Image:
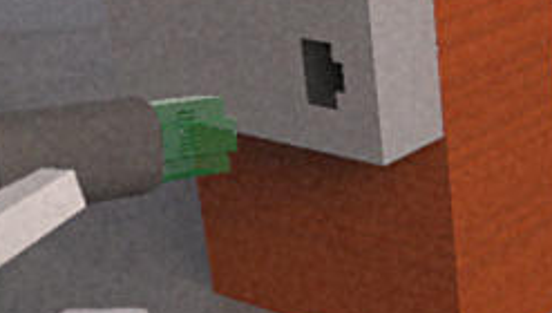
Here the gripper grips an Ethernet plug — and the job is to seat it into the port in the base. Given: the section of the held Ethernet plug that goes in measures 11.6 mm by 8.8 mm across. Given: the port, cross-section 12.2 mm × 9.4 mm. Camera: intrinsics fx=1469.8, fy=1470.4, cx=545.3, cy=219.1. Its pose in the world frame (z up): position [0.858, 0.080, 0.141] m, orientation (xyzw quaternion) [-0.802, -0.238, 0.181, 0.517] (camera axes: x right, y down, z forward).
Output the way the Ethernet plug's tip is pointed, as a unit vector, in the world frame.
[0.00, 0.98, -0.20]
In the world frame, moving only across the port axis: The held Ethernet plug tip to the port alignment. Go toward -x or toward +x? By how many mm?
-x, 5 mm
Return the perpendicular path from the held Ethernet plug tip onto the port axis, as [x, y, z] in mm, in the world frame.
[-5.2, 0.0, 0.2]
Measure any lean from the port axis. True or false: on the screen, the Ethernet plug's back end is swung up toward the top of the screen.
True
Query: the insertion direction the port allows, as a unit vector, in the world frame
[0.00, 1.00, 0.00]
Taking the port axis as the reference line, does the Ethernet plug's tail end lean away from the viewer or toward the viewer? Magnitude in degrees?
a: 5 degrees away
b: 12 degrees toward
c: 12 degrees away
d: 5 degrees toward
d
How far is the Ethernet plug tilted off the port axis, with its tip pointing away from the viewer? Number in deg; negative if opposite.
5
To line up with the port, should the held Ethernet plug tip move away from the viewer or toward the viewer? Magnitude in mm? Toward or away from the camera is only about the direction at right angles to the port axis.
Away, 5 mm
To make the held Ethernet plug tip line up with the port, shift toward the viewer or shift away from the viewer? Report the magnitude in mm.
Away, 5 mm
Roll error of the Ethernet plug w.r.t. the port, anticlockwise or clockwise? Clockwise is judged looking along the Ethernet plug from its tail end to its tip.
Anticlockwise
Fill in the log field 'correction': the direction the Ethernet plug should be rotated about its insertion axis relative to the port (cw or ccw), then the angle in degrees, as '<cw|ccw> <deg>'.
cw 8
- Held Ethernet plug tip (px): [212, 133]
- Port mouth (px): [319, 73]
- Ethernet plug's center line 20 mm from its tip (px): [110, 148]
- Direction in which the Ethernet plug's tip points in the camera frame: [0.57, -0.16, 0.81]
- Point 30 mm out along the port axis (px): [190, 126]
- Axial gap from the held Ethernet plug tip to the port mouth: 30 mm
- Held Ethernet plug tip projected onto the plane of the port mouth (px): [341, 79]
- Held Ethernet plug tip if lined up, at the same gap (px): [190, 126]
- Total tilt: 12 degrees
